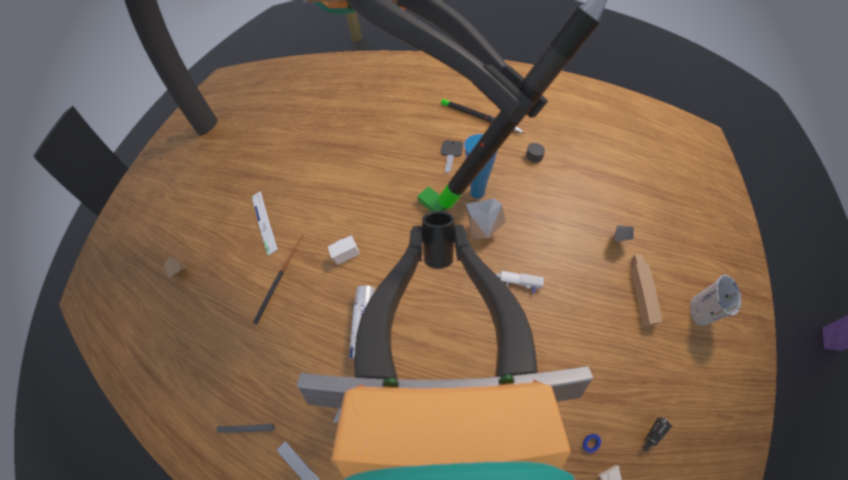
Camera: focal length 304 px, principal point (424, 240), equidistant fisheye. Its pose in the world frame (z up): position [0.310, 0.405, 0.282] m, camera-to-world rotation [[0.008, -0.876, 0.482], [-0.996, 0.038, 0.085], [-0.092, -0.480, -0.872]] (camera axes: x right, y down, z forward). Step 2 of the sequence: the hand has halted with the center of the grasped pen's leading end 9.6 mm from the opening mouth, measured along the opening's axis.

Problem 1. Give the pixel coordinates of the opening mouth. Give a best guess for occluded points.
(438, 218)
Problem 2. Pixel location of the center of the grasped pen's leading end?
(445, 202)
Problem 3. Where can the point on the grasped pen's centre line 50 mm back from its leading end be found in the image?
(490, 142)
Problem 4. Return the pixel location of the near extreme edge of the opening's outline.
(438, 225)
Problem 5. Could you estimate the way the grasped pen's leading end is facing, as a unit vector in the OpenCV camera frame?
[-0.37, 0.47, 0.80]
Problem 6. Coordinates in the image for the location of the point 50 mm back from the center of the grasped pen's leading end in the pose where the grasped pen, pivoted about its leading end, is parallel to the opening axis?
(444, 116)
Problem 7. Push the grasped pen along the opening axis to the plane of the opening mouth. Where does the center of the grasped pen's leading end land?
(445, 216)
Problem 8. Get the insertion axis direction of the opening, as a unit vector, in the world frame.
[-0.46, 0.04, -0.89]
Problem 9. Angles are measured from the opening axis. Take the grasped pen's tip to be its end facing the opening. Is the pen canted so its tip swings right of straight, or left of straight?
Left
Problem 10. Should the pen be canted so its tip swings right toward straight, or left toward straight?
Right
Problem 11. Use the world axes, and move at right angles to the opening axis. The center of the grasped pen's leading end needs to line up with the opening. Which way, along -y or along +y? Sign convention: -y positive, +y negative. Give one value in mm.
-4.1
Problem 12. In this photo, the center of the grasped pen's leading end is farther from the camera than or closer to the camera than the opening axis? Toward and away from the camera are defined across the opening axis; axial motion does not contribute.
farther
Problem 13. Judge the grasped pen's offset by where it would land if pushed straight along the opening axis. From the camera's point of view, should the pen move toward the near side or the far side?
Toward the near side.
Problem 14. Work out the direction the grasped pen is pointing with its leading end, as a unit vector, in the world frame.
[-0.03, 0.46, -0.89]
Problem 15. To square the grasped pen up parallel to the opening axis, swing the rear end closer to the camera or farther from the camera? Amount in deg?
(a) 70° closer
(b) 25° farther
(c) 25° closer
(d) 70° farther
b
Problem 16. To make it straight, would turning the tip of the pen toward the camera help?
Yes
